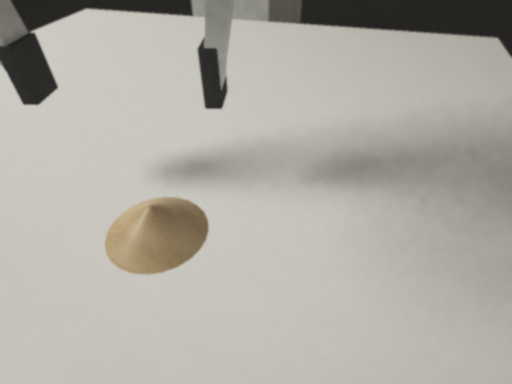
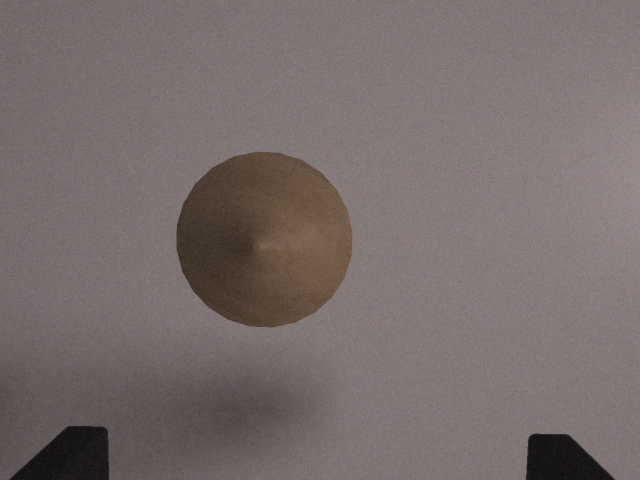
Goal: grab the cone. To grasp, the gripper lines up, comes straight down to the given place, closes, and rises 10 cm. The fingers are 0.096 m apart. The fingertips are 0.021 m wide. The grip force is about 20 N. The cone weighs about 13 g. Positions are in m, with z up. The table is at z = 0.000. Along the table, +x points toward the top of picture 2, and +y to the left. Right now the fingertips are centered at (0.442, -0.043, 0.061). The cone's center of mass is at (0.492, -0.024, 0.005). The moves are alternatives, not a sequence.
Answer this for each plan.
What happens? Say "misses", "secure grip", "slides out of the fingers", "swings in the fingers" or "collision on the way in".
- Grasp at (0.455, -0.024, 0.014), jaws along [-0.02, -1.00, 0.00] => misses
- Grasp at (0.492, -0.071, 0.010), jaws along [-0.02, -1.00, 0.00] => collision on the way in
